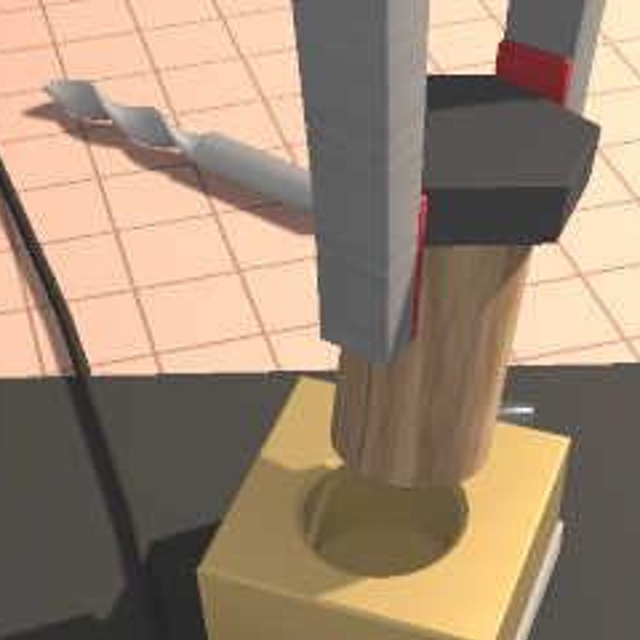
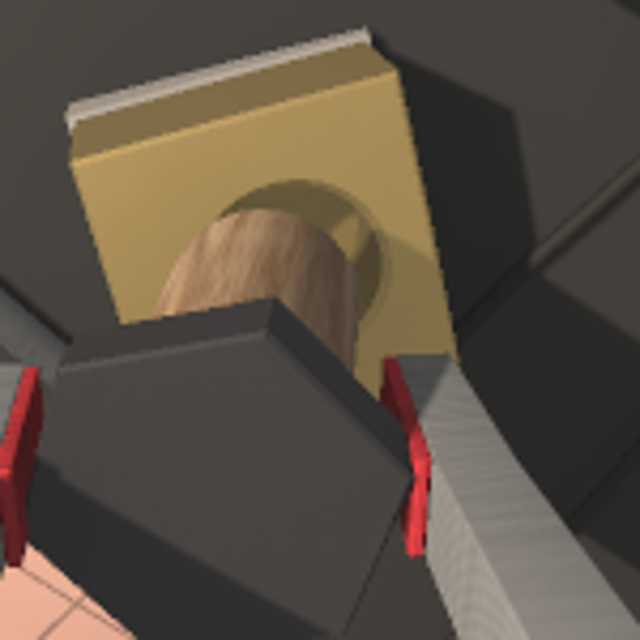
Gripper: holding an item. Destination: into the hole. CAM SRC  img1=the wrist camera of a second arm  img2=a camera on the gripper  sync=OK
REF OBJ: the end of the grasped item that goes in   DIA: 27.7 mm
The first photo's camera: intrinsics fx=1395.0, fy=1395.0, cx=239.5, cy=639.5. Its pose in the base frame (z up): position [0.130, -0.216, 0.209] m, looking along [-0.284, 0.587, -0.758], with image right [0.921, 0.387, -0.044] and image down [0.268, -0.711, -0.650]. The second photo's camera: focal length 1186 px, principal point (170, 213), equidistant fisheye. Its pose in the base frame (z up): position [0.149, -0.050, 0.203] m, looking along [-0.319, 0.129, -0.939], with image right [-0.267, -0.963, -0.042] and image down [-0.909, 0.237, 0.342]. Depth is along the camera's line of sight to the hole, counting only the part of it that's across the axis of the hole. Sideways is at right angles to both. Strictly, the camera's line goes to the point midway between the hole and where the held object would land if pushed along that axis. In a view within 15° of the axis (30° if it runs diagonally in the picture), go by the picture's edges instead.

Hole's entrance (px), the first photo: (380, 509)
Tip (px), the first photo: (407, 449)
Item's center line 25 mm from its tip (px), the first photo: (428, 323)
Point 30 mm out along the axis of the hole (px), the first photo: (380, 389)
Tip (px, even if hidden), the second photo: (266, 295)
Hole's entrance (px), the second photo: (294, 275)
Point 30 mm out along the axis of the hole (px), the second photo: (327, 357)
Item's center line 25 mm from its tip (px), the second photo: (245, 370)
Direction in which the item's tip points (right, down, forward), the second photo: [0.18, -0.32, 0.93]
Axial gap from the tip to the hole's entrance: 11 mm
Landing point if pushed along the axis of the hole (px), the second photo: (257, 267)
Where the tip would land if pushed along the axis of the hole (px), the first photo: (406, 492)
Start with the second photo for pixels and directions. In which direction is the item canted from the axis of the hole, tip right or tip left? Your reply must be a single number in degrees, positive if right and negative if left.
12.5
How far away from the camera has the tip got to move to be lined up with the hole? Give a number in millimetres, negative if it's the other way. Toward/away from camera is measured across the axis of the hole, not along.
4
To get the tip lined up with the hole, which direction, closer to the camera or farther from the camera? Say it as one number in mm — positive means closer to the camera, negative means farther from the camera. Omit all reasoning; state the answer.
-4
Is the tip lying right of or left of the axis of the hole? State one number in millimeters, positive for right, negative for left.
-5
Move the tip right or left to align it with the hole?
Right
